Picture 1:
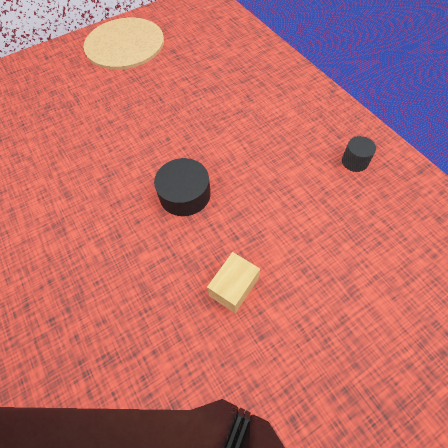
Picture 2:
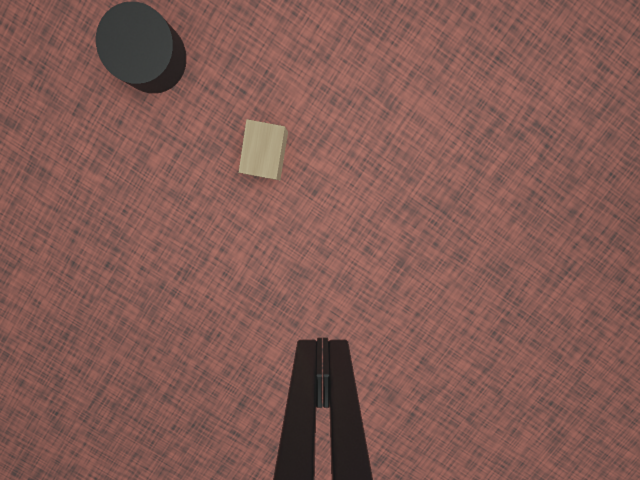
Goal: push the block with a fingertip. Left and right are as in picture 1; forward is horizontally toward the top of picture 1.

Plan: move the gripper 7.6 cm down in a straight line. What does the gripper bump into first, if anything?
Nothing
